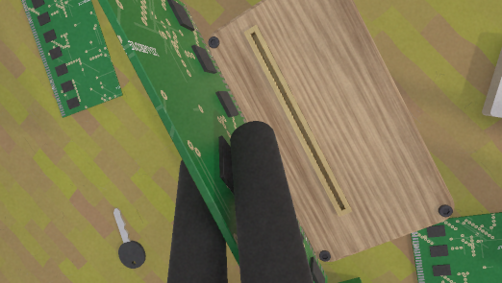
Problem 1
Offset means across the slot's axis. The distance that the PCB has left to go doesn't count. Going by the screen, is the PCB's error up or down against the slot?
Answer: The error is down on the screen.
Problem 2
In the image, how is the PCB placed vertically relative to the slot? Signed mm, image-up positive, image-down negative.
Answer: -2.6 mm
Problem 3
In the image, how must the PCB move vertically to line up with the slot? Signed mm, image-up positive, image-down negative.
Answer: +2.6 mm
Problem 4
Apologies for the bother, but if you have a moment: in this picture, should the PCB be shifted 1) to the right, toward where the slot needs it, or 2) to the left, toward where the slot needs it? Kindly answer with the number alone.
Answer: 1
